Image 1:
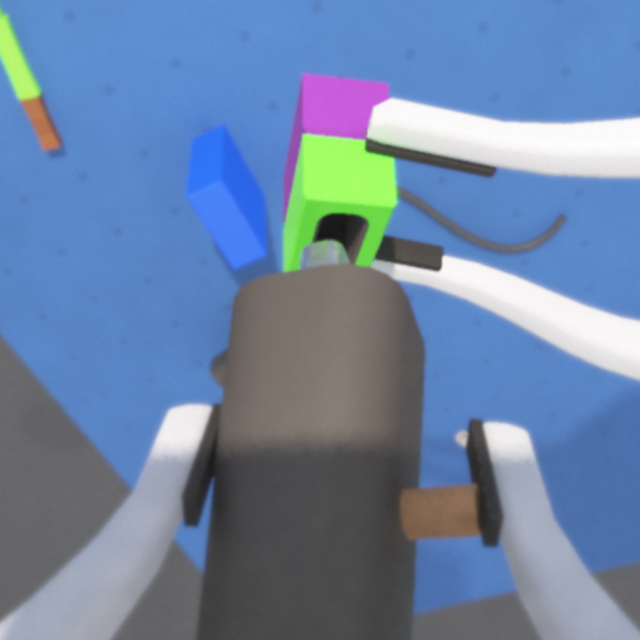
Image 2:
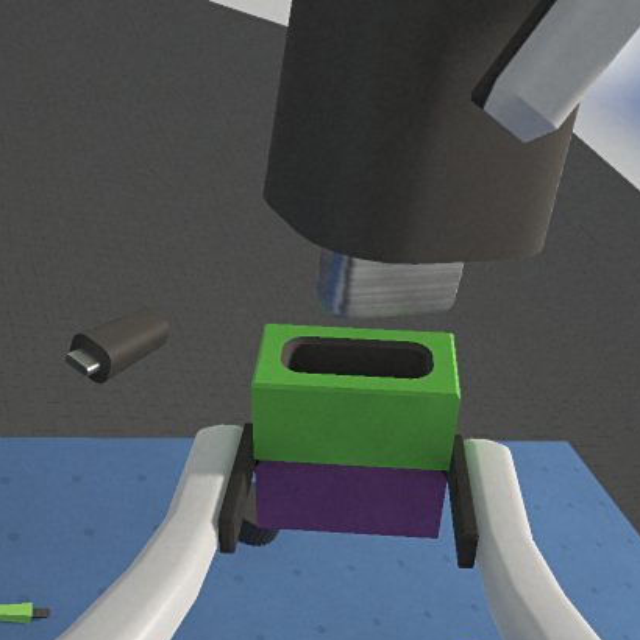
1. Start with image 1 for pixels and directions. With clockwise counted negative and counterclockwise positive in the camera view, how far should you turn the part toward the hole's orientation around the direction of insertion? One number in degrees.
-28°

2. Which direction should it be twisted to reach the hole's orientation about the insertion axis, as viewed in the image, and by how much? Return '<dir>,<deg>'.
clockwise,28

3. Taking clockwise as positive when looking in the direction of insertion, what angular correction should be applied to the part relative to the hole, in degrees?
28°

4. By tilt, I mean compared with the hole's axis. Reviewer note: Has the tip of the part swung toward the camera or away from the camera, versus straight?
The tip has swung 8° away from the camera.

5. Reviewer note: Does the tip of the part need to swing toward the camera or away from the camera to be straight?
The tip needs to swing 8° toward the camera.

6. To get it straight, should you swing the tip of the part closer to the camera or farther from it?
closer

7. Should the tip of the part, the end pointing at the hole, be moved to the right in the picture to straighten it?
No

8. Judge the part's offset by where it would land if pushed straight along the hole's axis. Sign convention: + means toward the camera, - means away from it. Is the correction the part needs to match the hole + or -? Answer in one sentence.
The correction is -.

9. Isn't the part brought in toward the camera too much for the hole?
Yes

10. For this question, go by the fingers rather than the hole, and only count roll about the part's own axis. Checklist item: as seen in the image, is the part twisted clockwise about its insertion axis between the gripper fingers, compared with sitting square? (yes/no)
No
